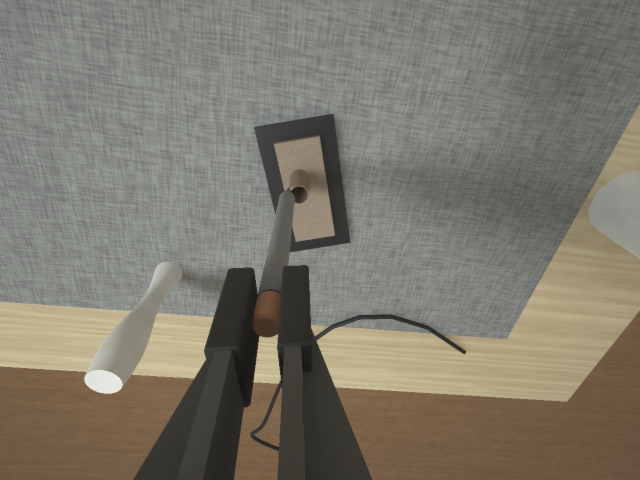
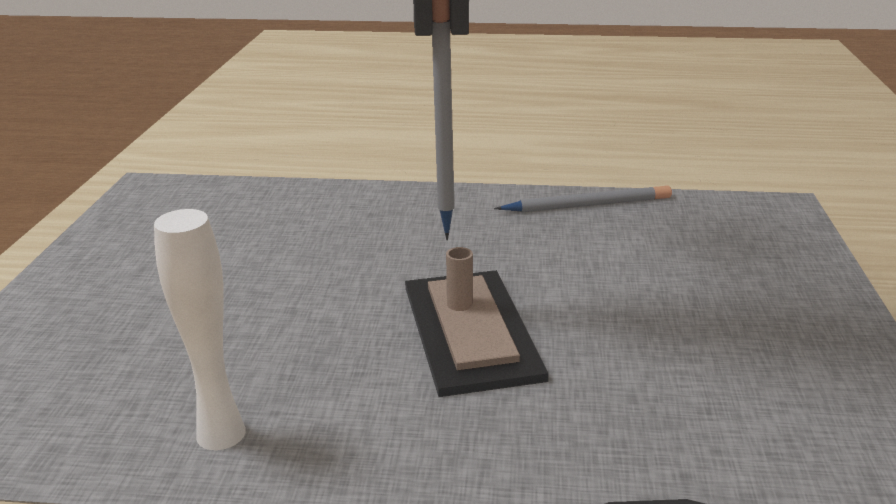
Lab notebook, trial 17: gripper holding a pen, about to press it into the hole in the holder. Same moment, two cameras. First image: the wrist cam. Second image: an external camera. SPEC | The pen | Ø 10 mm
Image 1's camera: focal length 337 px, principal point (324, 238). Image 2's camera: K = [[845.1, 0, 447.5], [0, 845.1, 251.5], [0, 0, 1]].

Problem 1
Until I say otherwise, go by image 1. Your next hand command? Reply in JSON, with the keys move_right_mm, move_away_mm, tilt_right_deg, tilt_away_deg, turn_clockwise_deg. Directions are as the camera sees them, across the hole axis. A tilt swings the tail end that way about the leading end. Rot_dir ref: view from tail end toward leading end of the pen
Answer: {"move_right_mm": 7.7, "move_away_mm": 6.7, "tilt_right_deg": 1, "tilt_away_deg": 3, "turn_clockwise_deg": 0}
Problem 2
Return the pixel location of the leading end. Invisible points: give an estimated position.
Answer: (288, 188)
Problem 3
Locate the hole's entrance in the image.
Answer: (299, 195)
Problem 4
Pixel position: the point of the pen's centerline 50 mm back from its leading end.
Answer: (284, 215)
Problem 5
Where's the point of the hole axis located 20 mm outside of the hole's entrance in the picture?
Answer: (298, 206)
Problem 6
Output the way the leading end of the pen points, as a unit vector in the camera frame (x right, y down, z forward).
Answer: [-0.05, -0.44, 0.89]
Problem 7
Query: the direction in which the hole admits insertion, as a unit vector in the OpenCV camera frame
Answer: [-0.06, -0.49, 0.87]
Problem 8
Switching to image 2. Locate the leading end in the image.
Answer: (447, 240)
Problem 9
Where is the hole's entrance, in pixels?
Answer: (459, 253)
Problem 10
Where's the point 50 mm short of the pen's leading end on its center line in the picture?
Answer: (444, 161)
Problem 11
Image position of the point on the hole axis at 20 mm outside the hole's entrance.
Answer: (459, 223)
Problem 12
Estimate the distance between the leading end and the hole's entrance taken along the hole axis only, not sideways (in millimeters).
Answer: 5.4 mm
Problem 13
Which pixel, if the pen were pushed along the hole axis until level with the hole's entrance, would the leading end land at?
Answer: (447, 247)
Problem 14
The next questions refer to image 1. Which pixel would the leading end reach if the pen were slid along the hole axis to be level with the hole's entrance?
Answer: (289, 185)
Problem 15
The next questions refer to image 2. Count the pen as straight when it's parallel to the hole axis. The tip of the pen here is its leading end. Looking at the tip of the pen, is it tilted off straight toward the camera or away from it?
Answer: Toward
